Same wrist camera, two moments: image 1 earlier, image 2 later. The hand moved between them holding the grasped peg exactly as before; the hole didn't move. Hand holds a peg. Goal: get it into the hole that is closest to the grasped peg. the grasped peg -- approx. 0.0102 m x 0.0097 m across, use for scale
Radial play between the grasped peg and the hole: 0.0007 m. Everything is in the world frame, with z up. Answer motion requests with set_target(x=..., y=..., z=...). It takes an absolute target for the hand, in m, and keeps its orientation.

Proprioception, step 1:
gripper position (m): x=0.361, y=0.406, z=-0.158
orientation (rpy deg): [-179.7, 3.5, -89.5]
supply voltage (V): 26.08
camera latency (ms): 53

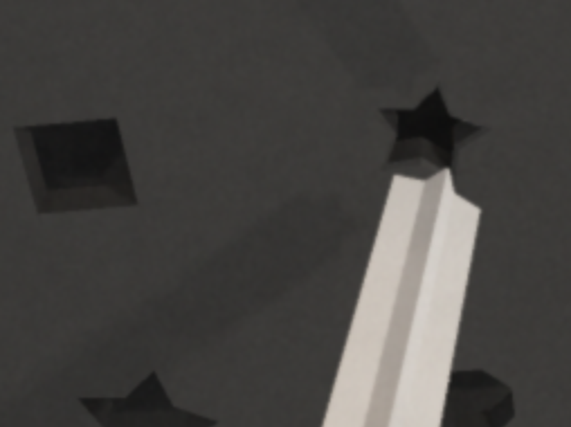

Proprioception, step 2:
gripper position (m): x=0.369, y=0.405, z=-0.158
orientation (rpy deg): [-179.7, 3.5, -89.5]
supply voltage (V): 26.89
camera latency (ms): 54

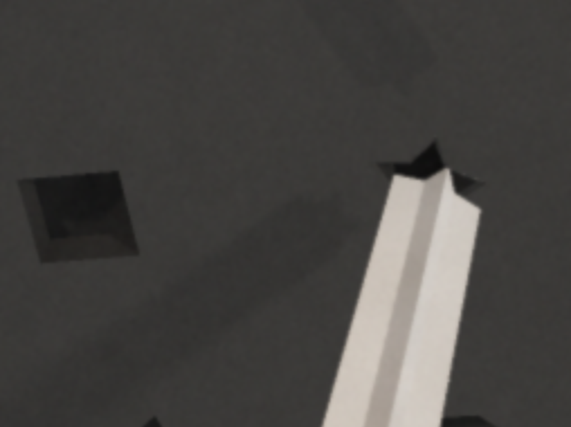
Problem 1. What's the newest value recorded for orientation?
[-179.7, 3.5, -89.5]
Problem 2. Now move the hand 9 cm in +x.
set_target(x=0.459, y=0.405, z=-0.158)
